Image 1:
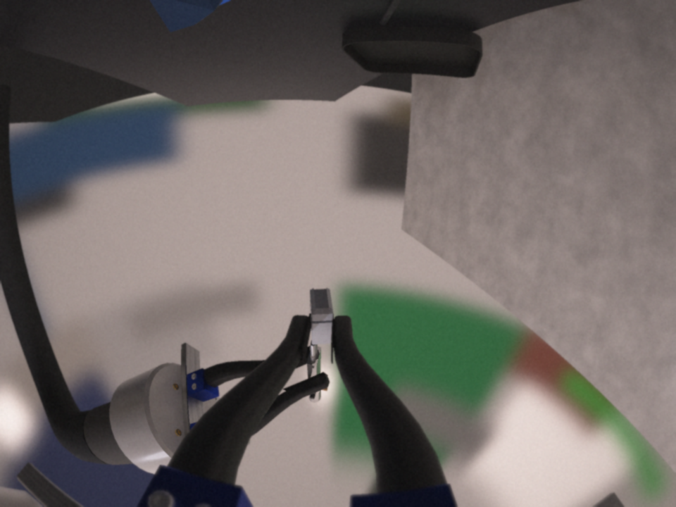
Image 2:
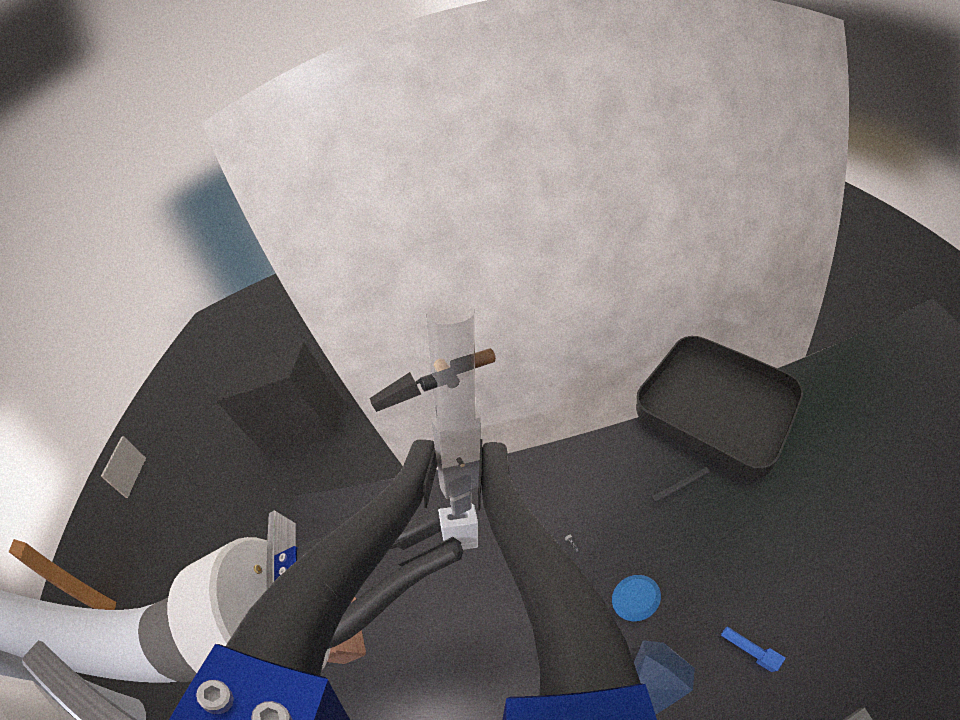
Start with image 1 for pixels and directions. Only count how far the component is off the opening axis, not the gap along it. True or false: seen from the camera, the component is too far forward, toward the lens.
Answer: False
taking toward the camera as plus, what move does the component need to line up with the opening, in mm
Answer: +1.1 mm
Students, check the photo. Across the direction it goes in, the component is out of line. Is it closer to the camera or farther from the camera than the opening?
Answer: Farther
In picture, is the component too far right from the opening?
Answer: No
